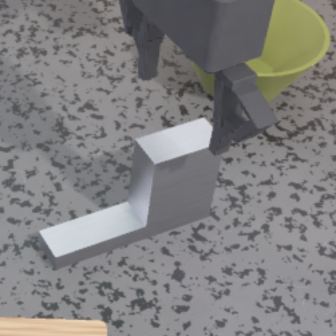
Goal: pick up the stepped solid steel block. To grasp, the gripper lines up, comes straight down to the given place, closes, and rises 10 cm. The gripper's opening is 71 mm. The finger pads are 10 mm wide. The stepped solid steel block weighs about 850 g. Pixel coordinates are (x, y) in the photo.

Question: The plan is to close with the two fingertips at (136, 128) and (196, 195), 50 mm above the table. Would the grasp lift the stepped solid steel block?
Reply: Yes.
